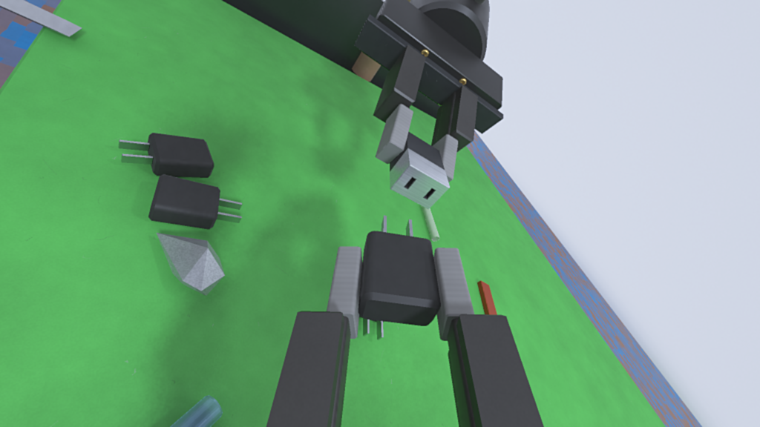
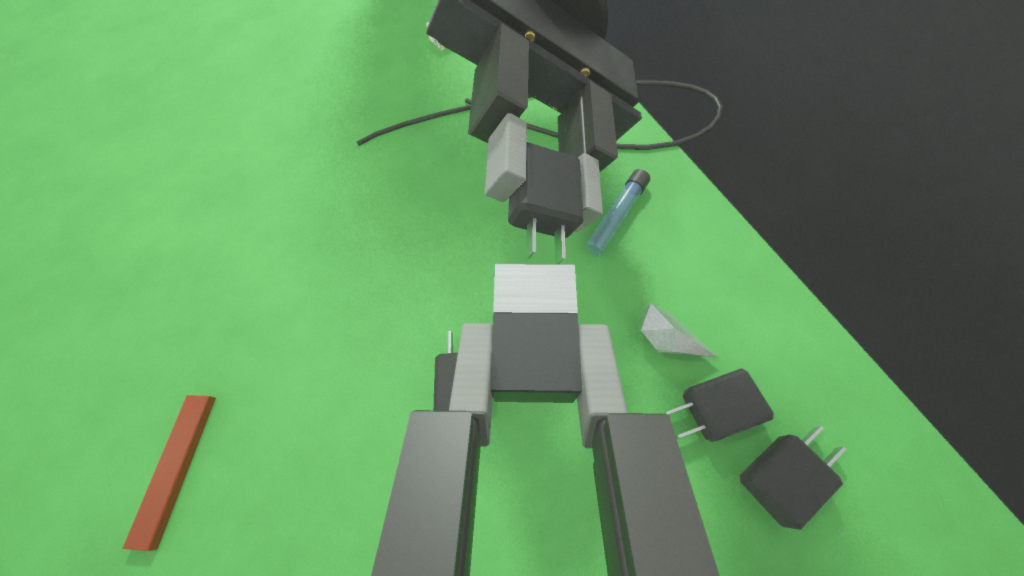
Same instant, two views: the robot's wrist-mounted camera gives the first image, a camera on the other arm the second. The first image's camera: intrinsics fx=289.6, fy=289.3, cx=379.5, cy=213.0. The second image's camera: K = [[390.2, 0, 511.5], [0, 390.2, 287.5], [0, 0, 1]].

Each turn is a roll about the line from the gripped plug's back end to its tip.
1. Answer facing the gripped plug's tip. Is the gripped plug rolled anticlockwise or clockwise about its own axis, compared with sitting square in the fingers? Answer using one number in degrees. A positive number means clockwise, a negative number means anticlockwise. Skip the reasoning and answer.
-11
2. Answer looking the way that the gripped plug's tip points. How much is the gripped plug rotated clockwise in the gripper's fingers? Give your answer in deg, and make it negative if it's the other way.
11
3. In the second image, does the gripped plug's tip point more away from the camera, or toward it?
Toward
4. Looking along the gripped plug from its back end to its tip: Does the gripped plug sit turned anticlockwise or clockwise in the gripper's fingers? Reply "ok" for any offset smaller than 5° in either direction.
Clockwise
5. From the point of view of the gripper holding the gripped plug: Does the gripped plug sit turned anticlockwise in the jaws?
No
